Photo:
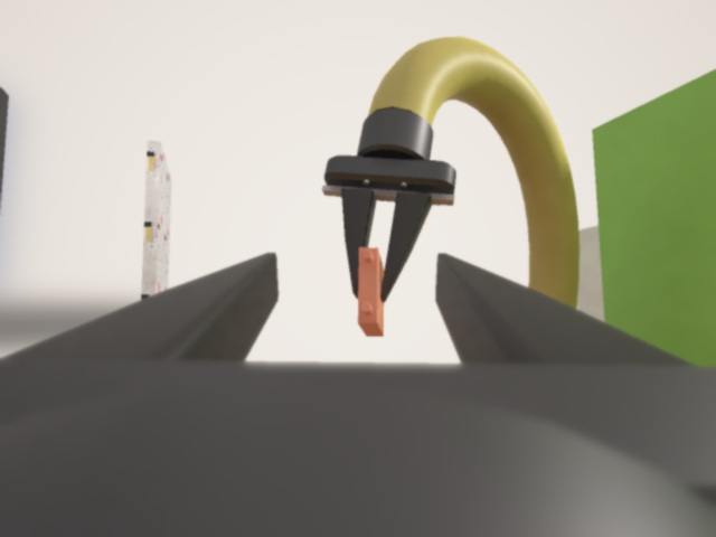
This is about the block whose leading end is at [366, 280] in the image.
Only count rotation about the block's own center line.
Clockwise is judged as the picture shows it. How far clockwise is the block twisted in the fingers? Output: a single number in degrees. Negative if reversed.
-9
